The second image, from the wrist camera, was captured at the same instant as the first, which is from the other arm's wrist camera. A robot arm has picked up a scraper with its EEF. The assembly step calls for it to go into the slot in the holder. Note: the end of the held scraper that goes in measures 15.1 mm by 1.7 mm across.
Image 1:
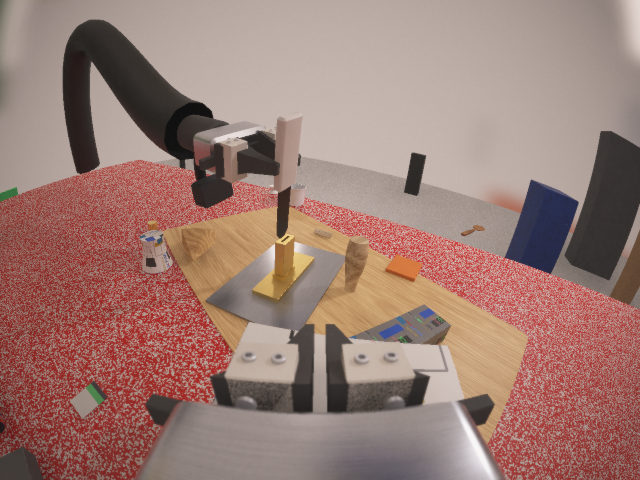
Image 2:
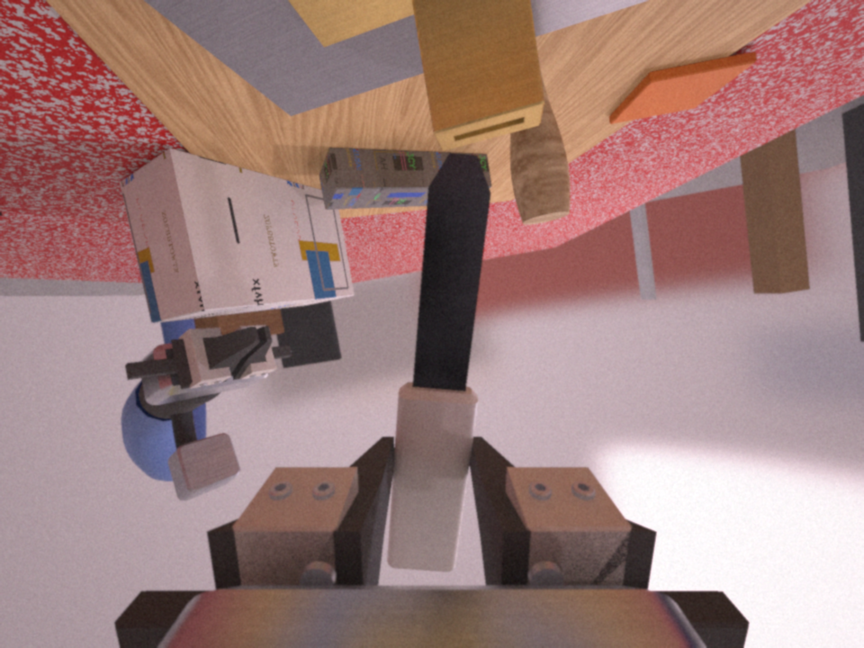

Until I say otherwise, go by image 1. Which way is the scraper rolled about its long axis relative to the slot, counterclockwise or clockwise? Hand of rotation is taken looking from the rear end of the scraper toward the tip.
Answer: clockwise
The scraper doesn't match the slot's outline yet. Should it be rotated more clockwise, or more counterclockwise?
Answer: It should be rotated more counterclockwise.
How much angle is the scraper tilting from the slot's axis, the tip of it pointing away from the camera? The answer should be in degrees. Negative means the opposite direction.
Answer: 19
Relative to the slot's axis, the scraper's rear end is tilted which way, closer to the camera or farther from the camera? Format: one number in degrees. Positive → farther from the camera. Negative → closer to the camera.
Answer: -19
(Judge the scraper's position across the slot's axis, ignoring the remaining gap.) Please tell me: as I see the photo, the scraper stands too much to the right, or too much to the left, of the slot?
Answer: Too much to the left
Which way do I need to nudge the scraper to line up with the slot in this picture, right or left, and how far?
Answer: Right, 3.7 mm
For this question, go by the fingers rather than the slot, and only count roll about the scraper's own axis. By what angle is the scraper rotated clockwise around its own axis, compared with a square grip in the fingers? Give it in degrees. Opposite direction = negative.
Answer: 0
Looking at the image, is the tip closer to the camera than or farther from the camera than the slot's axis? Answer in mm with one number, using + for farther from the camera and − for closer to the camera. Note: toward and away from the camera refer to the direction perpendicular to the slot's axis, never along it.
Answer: -5.4
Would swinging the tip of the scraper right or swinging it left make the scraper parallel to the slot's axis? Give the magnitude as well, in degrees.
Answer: 0°
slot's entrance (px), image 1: (285, 238)
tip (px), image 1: (281, 237)
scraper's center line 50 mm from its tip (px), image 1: (284, 196)
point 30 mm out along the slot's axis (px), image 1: (286, 211)
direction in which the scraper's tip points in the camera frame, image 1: [-0.14, 0.70, 0.70]
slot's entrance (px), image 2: (488, 129)
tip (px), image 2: (463, 154)
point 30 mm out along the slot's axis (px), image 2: (508, 258)
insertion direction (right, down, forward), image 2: [-0.17, -0.98, -0.07]
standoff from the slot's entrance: 4.3 mm
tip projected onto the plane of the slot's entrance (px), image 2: (460, 135)
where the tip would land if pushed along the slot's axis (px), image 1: (281, 241)
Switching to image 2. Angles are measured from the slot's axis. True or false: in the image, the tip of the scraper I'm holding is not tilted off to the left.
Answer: True
